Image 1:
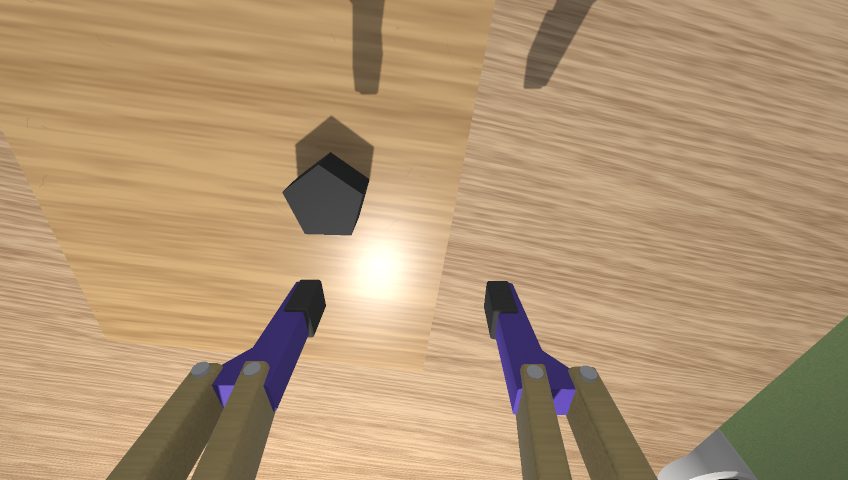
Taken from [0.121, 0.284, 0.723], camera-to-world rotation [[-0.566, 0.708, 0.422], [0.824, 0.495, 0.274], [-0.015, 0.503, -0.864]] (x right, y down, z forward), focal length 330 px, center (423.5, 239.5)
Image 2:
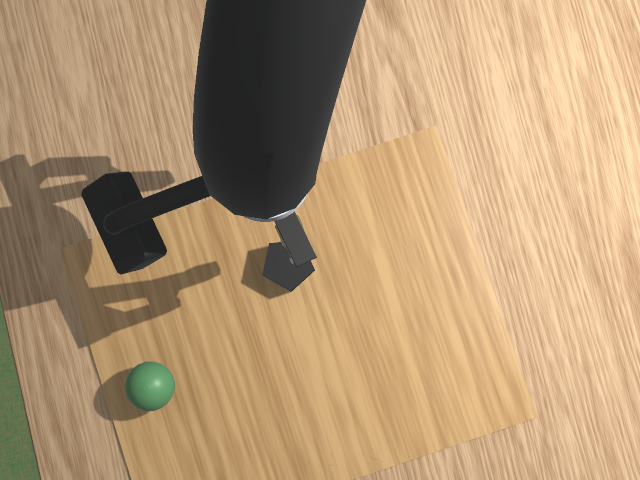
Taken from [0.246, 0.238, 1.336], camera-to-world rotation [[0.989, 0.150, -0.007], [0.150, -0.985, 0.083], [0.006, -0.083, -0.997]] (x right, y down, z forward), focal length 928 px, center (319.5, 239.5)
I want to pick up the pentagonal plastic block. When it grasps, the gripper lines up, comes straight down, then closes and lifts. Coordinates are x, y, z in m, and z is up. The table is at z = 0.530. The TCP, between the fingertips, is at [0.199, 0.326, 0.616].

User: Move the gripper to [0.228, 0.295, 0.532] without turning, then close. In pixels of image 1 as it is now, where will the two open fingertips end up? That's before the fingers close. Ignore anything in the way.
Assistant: [296, 217] and [399, 217]

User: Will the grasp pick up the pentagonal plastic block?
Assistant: Yes.
